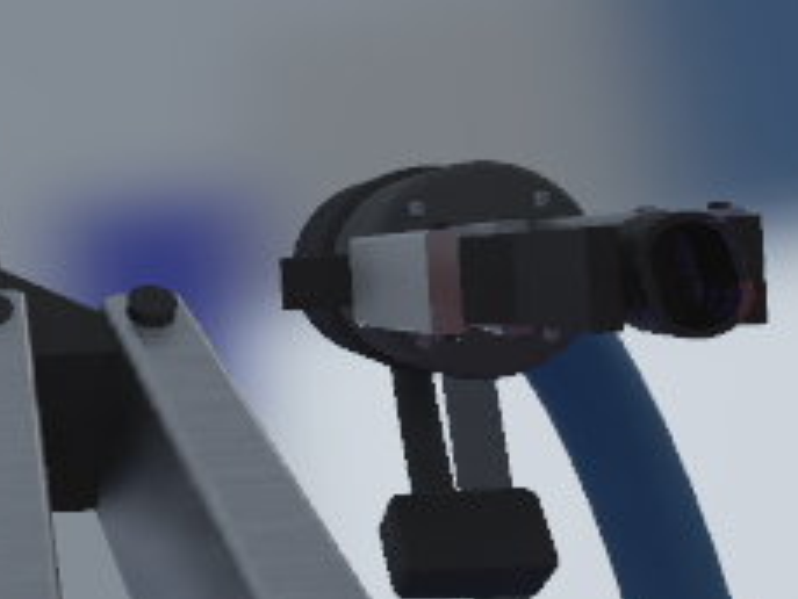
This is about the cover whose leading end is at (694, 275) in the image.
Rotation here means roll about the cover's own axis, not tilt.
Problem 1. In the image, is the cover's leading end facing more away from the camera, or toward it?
toward

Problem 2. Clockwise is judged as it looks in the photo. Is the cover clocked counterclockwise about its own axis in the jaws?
yes

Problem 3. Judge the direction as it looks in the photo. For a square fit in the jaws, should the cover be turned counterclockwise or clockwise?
clockwise

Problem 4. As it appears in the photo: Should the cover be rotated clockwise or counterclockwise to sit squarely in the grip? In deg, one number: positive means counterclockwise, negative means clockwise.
-12
